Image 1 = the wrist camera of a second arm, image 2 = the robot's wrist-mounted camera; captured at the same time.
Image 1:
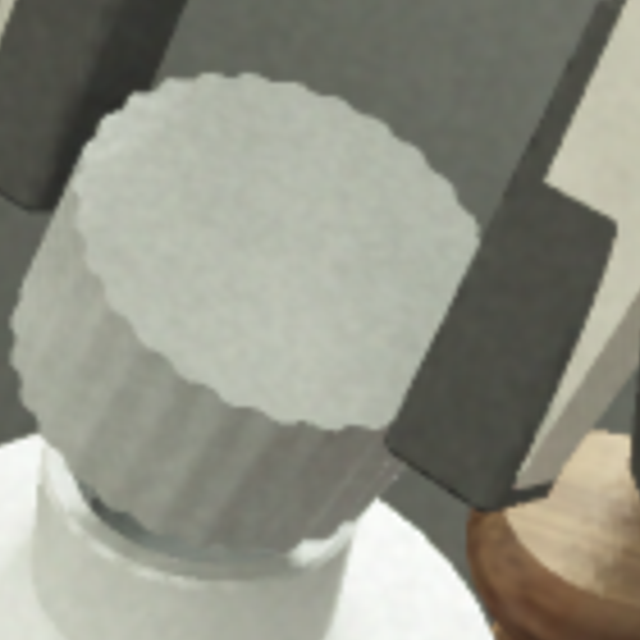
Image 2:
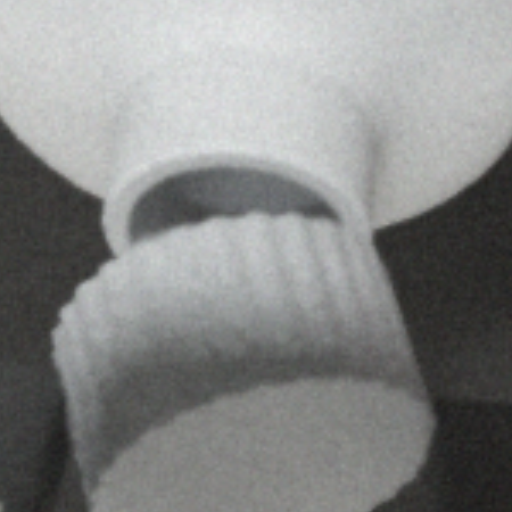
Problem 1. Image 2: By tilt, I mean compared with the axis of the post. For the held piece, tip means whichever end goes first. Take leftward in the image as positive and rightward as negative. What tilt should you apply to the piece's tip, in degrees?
-17.7°

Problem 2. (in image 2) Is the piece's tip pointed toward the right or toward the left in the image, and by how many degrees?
Toward the left, 17.7°

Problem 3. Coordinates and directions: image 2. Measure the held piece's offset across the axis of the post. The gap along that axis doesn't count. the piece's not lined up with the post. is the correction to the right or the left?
to the right

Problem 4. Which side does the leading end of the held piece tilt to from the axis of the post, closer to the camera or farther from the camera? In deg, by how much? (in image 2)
closer, 0.5°

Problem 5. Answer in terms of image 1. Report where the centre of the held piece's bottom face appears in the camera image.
(209, 373)

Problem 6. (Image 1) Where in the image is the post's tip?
(202, 467)

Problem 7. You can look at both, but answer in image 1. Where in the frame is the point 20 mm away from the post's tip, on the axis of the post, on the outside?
(243, 229)

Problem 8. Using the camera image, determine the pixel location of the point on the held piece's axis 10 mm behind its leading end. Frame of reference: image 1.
(264, 282)

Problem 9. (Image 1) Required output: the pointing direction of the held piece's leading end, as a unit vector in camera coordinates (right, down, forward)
[-0.26, 0.59, 0.76]

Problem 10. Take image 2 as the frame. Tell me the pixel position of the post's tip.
(237, 239)

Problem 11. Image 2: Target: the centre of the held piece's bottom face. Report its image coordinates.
(222, 321)

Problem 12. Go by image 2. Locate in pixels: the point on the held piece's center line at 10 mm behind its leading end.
(253, 429)

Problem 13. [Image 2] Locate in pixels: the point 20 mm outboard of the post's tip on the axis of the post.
(219, 453)

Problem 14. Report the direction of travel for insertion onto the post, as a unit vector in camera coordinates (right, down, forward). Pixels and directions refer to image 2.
[0.03, -0.90, 0.44]

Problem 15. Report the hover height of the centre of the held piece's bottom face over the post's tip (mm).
8.0 mm

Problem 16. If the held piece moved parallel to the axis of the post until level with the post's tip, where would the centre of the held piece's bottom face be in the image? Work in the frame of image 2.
(230, 238)

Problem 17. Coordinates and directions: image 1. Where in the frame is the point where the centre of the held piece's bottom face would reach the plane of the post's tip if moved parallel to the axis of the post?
(194, 462)
